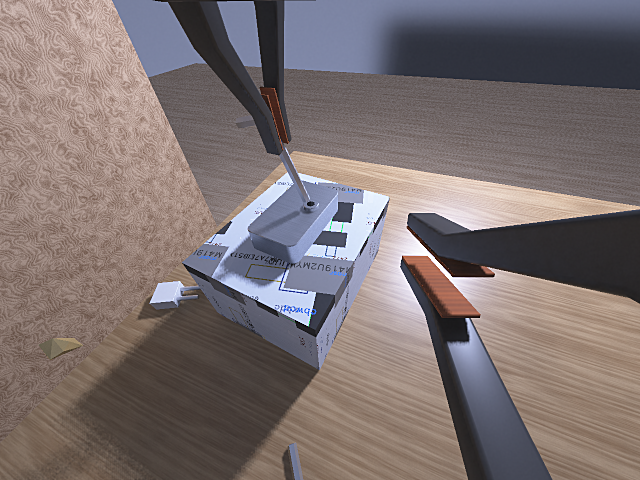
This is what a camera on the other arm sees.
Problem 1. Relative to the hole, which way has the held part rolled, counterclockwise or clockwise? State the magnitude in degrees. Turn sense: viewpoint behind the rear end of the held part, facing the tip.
Unclear from this view: somewhere between 9° clockwise and 38° counterclockwise. I'd look again from closer, or from another side.
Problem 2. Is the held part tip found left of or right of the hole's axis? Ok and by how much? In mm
Left, 3.2 mm
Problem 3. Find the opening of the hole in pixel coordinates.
(310, 203)
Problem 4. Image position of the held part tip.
(306, 200)
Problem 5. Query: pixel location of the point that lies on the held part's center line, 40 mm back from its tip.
(285, 157)
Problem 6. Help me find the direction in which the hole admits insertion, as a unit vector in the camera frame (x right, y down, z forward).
[0.03, 0.68, 0.74]
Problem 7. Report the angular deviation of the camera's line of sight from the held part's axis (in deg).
54°
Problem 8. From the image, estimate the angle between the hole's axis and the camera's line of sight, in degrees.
53°
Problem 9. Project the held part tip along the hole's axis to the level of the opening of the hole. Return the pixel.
(306, 204)
